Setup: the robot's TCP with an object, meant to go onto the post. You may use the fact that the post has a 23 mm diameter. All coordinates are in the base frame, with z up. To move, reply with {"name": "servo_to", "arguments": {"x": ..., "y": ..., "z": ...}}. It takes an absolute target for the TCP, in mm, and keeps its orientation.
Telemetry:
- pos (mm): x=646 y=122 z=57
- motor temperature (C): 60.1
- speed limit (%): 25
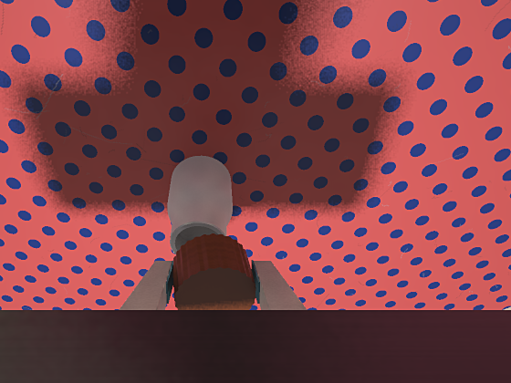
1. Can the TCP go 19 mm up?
{"name": "servo_to", "arguments": {"x": 646, "y": 122, "z": 76}}

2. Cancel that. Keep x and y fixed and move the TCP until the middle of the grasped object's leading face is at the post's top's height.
{"name": "servo_to", "arguments": {"x": 646, "y": 122, "z": 45}}
